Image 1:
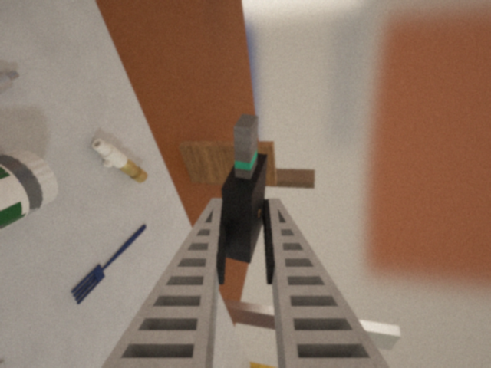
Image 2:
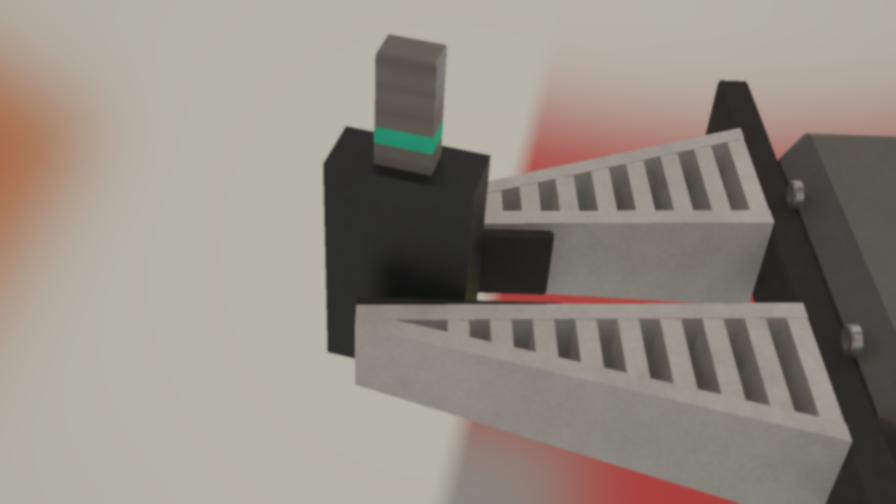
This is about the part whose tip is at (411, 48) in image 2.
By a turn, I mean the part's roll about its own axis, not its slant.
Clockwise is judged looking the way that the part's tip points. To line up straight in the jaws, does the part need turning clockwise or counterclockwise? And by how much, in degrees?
Clockwise, 16.1°

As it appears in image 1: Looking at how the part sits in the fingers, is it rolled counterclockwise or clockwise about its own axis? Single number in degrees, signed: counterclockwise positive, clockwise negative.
-16.1

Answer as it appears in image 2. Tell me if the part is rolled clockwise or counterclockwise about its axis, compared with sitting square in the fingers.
Clockwise

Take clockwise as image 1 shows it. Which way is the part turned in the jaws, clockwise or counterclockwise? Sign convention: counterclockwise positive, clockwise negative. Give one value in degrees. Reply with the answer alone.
-16.1
